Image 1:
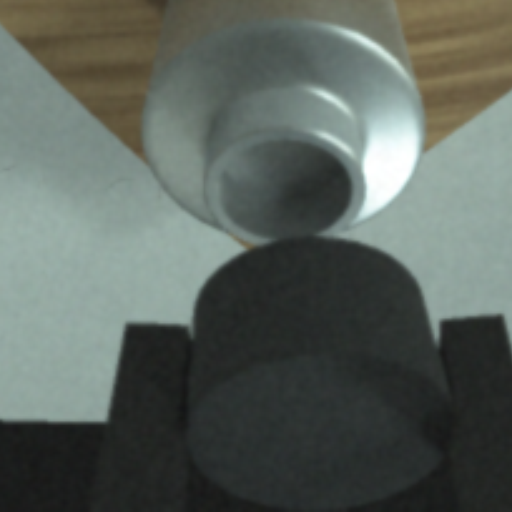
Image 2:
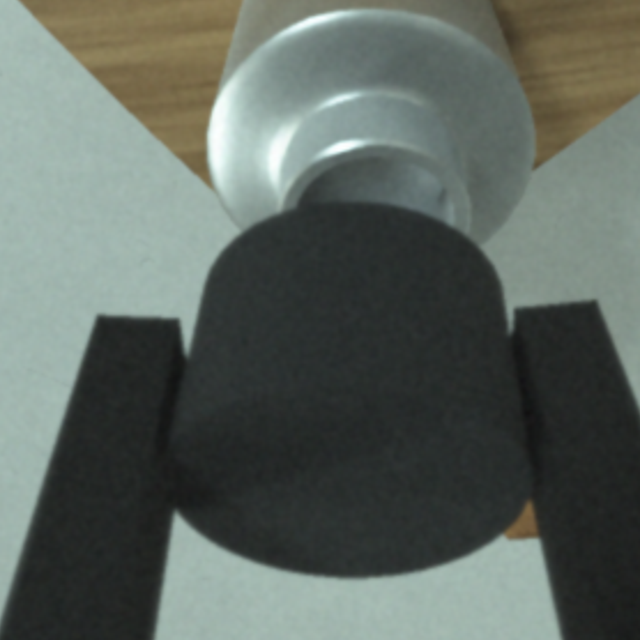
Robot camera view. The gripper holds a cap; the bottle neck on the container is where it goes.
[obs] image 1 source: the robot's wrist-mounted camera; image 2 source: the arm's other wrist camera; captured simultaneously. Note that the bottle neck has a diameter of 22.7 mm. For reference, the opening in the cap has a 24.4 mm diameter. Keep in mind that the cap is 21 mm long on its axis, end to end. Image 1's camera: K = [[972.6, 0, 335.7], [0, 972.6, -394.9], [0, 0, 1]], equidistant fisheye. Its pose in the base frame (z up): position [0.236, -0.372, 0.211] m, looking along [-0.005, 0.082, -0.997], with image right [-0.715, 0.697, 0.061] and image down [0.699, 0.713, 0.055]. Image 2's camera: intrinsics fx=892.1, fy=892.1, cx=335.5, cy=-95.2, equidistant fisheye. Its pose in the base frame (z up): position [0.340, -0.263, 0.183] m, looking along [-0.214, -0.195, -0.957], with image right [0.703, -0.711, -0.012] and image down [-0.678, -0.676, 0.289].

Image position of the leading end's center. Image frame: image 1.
[309, 318]
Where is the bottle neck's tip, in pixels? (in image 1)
[285, 192]
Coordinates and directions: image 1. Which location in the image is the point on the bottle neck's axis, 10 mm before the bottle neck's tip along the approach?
[286, 236]
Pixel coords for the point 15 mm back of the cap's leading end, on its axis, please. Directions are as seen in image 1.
[318, 402]
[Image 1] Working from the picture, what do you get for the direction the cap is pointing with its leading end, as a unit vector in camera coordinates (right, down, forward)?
[-0.09, -0.01, 1.00]
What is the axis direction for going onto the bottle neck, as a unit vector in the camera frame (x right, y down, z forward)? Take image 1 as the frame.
[-0.06, -0.05, 1.00]
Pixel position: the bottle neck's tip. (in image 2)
[374, 222]
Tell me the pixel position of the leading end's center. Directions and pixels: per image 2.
[353, 314]
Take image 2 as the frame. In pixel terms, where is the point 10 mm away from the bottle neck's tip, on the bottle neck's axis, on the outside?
[376, 278]
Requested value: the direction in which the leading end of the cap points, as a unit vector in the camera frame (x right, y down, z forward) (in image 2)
[0.04, -0.33, 0.94]
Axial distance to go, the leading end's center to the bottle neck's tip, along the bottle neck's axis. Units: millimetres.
21.1 mm
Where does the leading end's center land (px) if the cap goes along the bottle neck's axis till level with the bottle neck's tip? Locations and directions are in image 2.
[352, 188]
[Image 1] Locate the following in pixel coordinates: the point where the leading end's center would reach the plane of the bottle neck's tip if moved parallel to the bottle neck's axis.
[303, 218]
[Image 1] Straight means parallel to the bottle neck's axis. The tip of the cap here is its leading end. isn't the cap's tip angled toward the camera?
no
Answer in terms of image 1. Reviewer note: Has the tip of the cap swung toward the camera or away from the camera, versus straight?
The tip has swung 2° away from the camera.
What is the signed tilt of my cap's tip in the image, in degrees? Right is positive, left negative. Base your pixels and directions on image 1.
-2°
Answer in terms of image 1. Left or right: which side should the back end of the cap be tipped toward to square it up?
Left
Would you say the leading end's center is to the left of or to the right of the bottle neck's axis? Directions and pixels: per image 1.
Right
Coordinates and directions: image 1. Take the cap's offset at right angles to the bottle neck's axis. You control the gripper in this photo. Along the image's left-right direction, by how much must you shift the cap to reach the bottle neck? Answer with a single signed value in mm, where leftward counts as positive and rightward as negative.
+2.4 mm
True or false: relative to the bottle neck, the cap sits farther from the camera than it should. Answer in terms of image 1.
True
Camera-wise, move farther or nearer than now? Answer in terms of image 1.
Nearer
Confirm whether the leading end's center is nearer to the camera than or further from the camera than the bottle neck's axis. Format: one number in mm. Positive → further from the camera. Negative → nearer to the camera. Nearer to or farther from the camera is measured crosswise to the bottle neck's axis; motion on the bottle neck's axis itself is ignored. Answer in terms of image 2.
-5.0
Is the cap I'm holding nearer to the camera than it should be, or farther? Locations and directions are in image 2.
It's nearer than it should be.
